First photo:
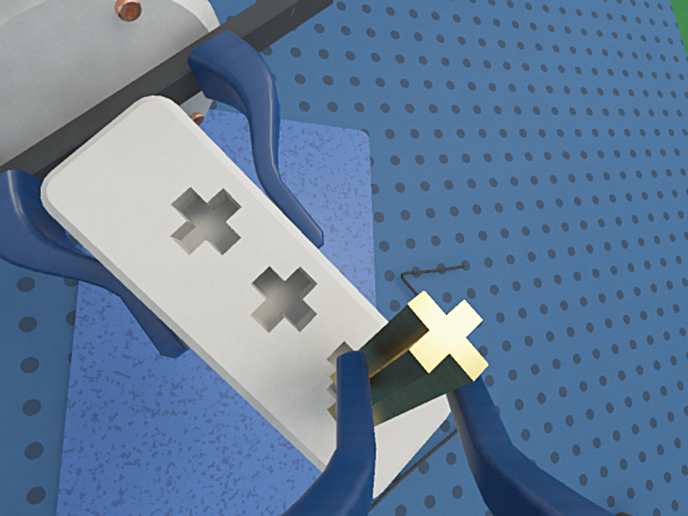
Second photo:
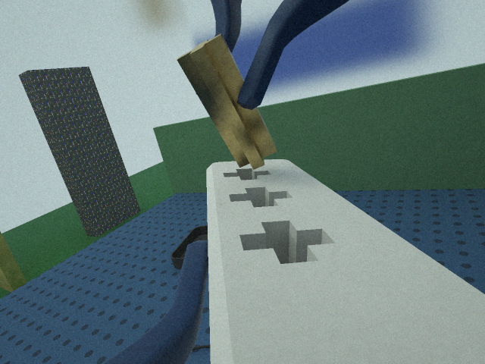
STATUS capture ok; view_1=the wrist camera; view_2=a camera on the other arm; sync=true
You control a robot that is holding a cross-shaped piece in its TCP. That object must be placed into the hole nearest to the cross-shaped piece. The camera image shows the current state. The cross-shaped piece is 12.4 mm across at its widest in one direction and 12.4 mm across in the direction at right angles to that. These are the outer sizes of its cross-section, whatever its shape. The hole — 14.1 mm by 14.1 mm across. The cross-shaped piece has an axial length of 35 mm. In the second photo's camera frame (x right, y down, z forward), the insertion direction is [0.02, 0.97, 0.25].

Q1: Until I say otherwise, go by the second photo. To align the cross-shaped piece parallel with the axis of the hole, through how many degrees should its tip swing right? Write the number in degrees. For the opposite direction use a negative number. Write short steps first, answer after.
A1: Tip at (257, 157)
30 mm back along its center line: (208, 64)
If it were straight, that would be at (256, 50)
The difference has a component of 46.8 px left
At about 3.75 px/mm, that's 46.8 / 3.75 = 12.5 mm
Its tail end leans asin(12.5 / 30) = 25° that way, so its tip points right
So: -25
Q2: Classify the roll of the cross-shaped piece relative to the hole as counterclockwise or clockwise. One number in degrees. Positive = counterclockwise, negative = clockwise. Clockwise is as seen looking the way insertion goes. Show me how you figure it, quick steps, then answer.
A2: Across its tip, its midline runs from (239, 164) to (276, 148)
Matched to the hole, that would run from (240, 166) to (275, 147)
So it's rolled about 11° clockwise
So: -11
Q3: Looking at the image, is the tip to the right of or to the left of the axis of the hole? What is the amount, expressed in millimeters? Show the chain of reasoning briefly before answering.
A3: Tip at (257, 157), hole at (246, 173)
Gap along the axis ≈ 4.8 mm
Pushed straight in, it lands at (258, 172)
Its miss has a component of 11.2 px right
Scale that way ≈ 3.27 px/mm
Offset = 11.2 / 3.27 = 3.4 mm
So: Right, 3.4 mm
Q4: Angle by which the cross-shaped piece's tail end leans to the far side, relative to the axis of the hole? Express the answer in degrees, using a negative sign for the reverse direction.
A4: -19
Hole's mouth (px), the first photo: (358, 373)
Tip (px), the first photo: (355, 396)
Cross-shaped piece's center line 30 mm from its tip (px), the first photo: (430, 345)
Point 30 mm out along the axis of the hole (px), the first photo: (407, 427)
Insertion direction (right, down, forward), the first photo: [-0.19, 0.04, 0.98]
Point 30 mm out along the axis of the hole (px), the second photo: (244, 68)
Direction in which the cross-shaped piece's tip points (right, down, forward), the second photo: [0.45, 0.75, 0.49]
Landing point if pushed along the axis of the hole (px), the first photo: (350, 389)
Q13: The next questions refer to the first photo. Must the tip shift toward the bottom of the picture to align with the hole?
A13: No
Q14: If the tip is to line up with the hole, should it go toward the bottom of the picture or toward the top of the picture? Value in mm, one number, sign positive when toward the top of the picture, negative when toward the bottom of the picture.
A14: 3.4
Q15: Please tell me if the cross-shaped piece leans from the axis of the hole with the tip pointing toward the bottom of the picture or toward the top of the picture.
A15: Down
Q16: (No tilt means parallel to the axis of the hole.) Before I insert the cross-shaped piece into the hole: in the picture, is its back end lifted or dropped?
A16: Lifted
